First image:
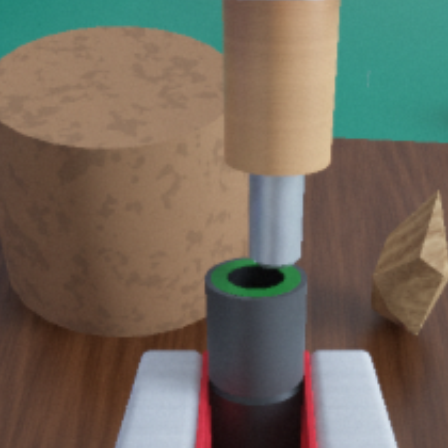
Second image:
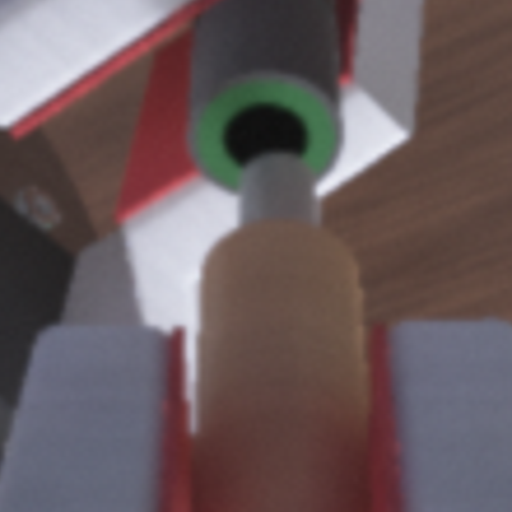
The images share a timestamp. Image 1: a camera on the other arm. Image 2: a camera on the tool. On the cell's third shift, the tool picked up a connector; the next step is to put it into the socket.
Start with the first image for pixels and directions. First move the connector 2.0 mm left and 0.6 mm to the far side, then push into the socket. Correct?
Yes. It's already straight, so go ahead.
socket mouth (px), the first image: [255, 277]
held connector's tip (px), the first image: [274, 261]
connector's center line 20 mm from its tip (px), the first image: [279, 62]
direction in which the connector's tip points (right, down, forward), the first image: [-0.01, 0.85, 0.53]
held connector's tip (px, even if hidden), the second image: [277, 177]
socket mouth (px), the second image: [265, 138]
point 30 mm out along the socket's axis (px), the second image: [267, 443]
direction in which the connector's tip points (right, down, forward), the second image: [-0.01, -0.65, 0.76]
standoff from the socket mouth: 2.1 mm
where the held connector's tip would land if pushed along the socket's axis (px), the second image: [277, 160]
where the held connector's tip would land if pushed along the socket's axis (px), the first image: [274, 279]
